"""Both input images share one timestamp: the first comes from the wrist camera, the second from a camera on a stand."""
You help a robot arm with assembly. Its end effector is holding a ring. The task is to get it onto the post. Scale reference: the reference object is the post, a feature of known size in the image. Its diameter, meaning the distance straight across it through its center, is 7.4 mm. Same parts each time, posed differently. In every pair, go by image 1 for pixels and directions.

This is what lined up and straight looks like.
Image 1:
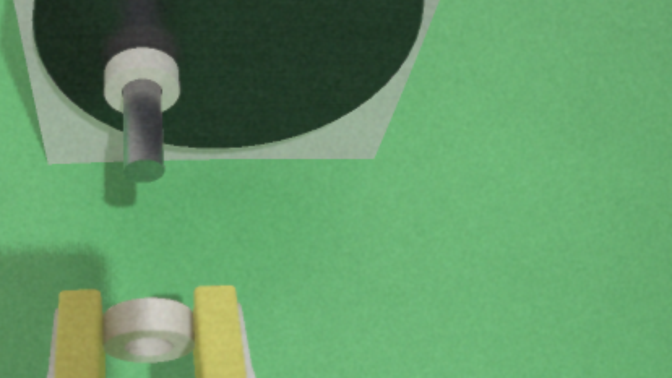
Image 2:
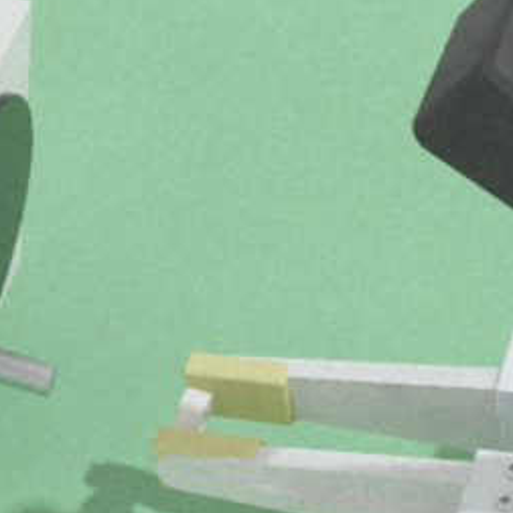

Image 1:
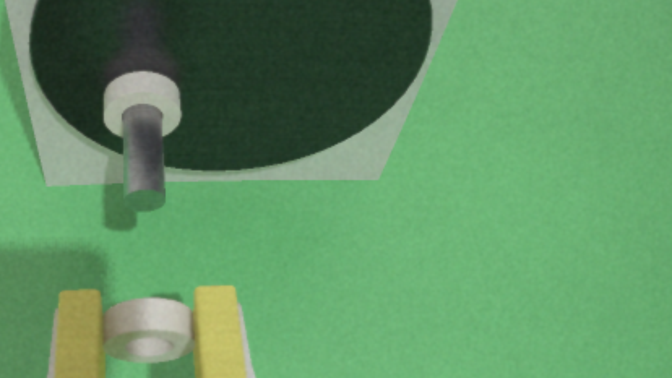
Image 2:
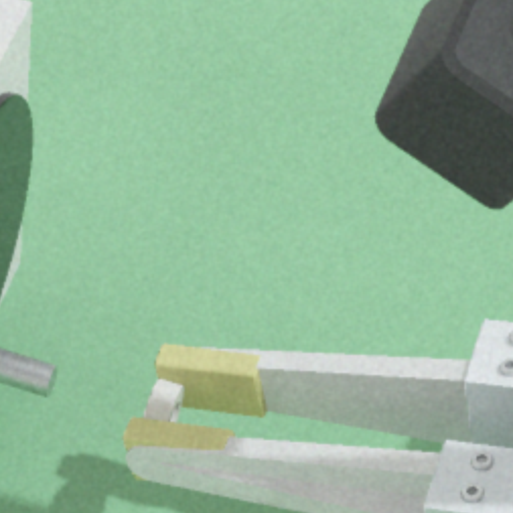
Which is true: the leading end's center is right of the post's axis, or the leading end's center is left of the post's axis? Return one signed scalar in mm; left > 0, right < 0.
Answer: 0.0
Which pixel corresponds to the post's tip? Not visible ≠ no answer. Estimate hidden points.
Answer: (144, 201)

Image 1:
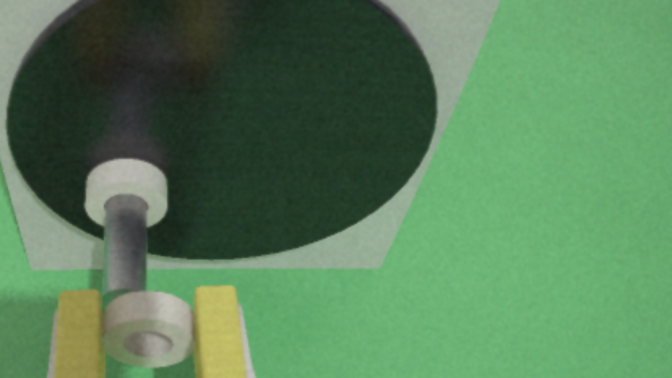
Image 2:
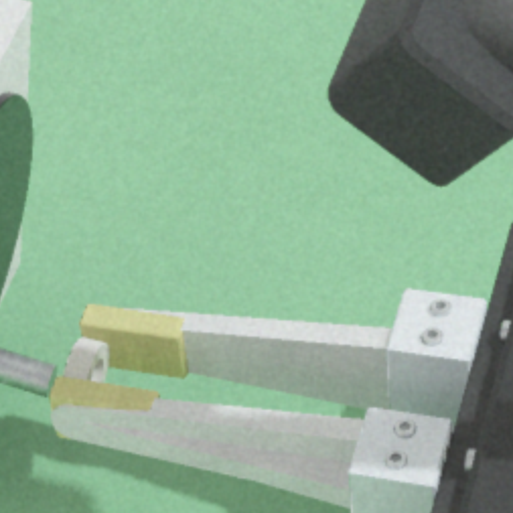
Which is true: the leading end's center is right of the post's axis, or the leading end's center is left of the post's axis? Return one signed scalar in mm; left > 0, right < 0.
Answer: -4.1
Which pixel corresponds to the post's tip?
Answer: (124, 300)

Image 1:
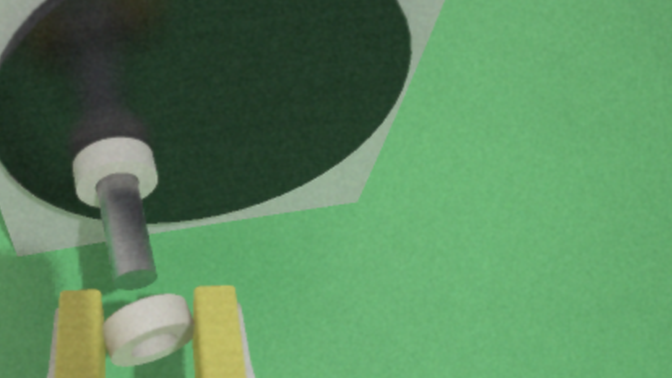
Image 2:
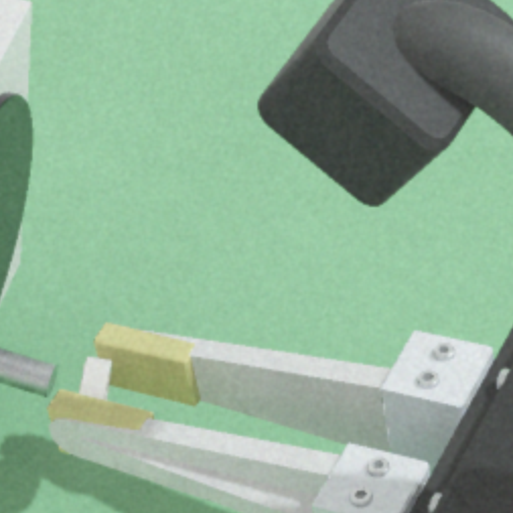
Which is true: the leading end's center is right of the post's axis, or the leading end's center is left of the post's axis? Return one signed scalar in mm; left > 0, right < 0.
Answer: -0.1
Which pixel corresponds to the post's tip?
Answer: (135, 280)

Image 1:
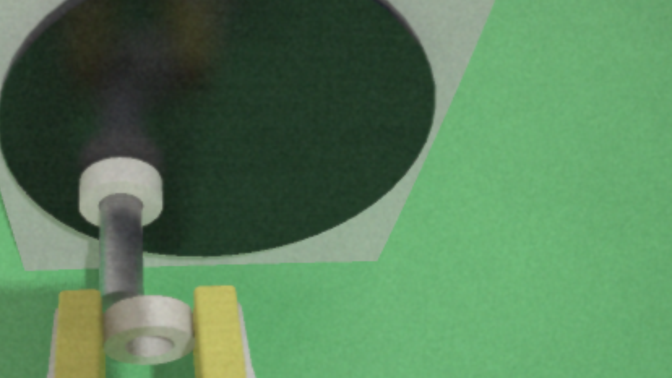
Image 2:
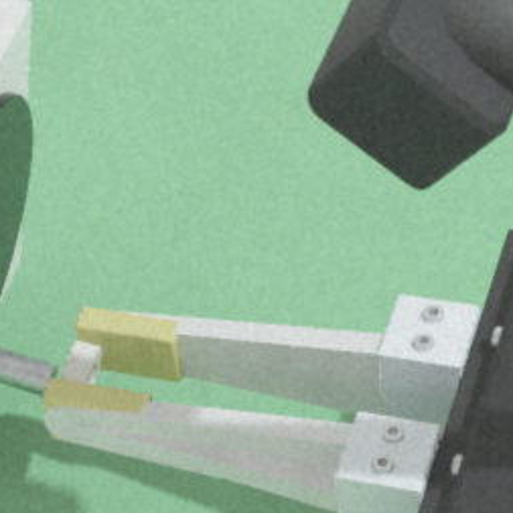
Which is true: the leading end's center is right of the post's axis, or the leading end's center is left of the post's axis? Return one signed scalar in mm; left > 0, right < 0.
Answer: -4.2
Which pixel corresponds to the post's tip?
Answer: (121, 302)
